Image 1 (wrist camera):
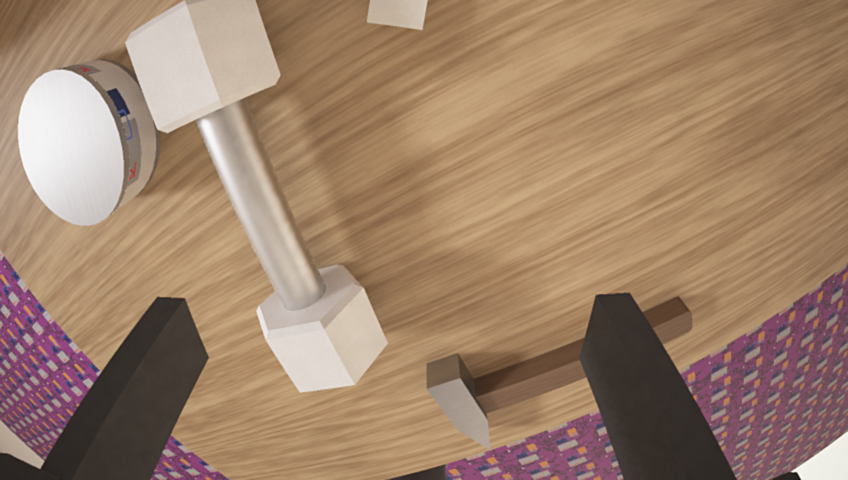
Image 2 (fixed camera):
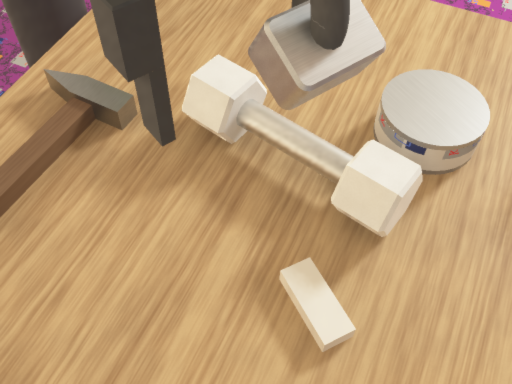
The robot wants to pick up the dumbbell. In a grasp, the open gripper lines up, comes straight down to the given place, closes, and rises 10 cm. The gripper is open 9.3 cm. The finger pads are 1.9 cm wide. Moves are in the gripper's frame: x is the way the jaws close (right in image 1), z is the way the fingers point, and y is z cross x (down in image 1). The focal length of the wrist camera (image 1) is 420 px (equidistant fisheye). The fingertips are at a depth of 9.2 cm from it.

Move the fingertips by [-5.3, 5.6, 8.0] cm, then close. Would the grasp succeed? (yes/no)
no

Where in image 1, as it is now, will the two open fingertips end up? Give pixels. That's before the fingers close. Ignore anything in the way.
[209, 306] and [392, 309]

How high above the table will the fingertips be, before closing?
4.3 cm

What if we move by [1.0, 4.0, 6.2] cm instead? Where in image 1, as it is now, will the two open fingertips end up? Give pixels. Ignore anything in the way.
[314, 304] and [543, 300]

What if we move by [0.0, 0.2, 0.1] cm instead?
[202, 329] and [582, 327]
